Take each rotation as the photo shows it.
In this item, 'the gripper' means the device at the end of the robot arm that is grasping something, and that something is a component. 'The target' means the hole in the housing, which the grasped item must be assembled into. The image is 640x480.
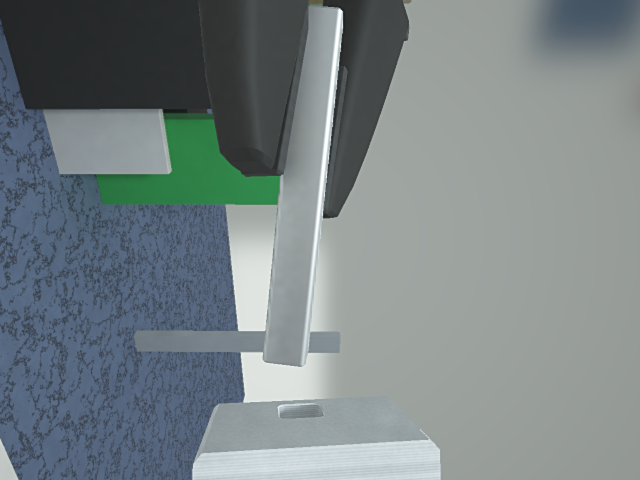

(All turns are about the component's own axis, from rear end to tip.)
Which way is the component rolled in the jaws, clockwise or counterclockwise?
counterclockwise
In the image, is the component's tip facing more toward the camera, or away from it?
away
